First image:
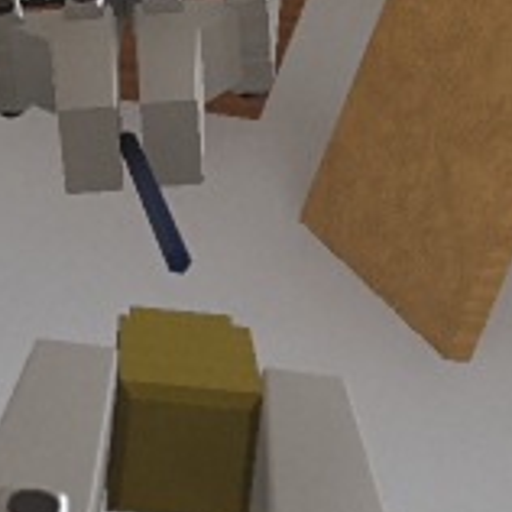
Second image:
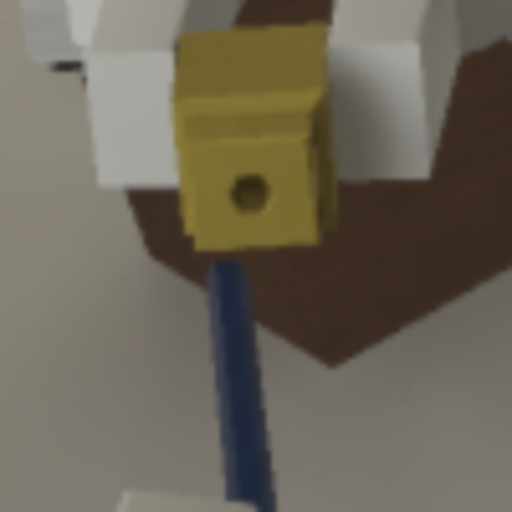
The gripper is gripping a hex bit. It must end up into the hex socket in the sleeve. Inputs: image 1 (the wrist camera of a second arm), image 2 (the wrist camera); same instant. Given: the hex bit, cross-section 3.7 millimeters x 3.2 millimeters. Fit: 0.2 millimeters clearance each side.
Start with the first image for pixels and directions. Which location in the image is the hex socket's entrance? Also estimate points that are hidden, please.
(175, 355)

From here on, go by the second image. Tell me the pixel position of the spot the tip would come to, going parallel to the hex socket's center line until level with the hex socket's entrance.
(237, 165)

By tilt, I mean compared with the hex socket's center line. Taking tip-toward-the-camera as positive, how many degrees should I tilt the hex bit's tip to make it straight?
-2 degrees

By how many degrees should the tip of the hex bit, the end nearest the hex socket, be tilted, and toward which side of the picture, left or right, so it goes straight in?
6° to the right

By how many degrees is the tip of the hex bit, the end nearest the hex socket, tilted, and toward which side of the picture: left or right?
6° to the left

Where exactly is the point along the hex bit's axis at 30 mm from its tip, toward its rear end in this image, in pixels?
(249, 487)

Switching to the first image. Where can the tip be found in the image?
(178, 261)

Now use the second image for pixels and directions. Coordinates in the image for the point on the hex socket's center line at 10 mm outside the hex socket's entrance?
(247, 246)

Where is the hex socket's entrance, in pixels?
(251, 195)

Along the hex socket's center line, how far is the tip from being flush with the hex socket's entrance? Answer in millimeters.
21.0 mm

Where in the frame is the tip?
(227, 275)

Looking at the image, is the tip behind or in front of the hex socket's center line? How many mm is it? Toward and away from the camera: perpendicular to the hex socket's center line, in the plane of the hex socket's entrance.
In front, 2.9 mm

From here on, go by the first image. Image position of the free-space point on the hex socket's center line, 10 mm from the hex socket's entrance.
(172, 319)

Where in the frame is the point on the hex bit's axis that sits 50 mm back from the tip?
(132, 153)

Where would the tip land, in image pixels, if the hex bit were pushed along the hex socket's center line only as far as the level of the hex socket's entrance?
(186, 330)

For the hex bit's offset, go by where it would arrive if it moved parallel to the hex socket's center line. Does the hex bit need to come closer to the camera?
No.

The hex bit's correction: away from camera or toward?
Away from the camera.
